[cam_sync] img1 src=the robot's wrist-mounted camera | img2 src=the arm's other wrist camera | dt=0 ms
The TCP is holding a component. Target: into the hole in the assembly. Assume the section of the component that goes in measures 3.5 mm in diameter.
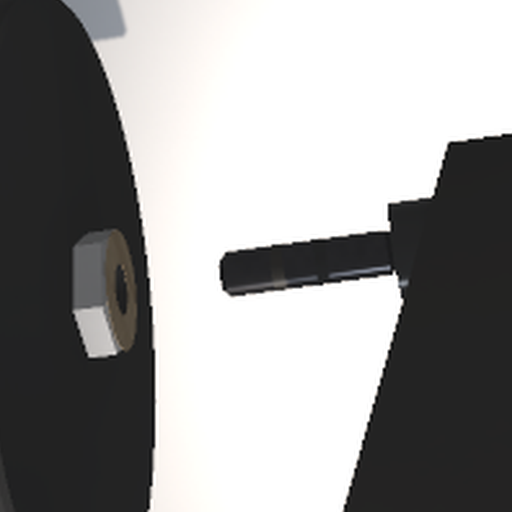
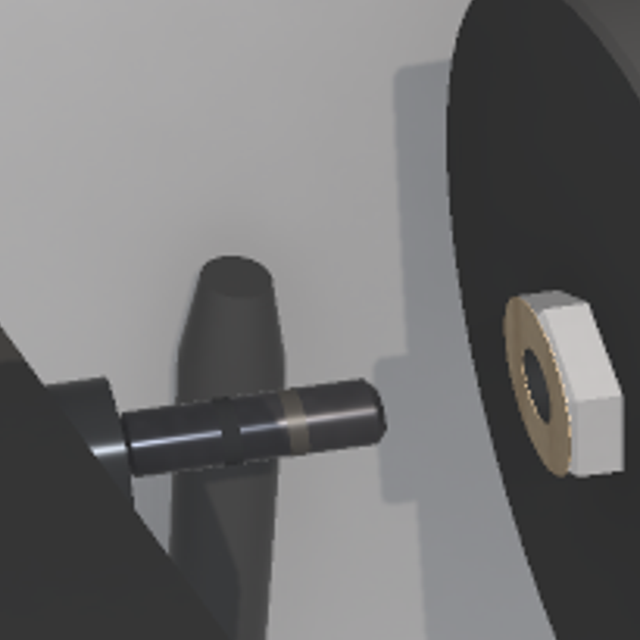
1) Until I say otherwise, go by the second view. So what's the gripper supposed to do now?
It's lined up and straight, so push it straight in.
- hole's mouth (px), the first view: (121,289)
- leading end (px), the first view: (222,275)
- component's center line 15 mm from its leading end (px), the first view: (408,249)
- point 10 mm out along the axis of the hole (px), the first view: (242,272)
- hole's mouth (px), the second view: (537,385)
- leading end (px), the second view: (379,409)
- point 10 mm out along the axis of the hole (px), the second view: (348,411)
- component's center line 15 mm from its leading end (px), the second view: (100,448)
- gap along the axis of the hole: 8.4 mm
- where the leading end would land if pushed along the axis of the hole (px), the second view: (538,387)
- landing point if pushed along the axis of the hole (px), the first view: (120,289)
